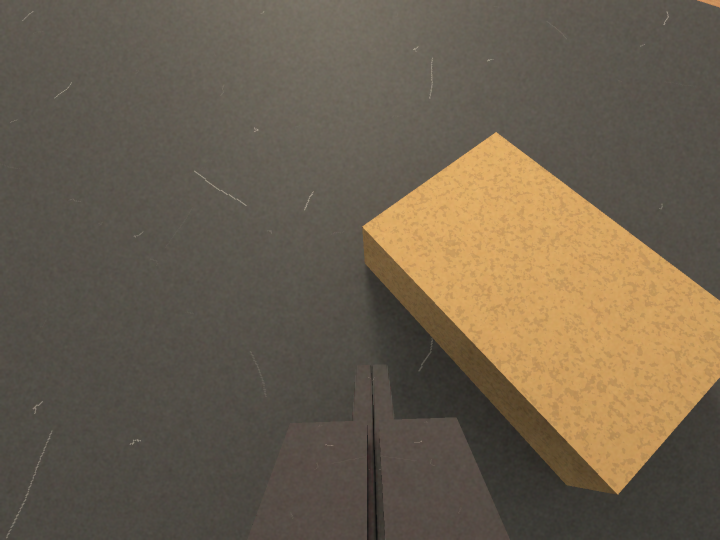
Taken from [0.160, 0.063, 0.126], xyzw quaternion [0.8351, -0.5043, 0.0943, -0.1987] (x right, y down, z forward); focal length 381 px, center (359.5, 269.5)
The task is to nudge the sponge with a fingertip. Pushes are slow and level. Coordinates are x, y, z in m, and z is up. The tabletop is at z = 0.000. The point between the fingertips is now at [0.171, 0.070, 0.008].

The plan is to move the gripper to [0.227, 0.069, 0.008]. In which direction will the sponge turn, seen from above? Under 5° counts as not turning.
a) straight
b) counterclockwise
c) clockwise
c
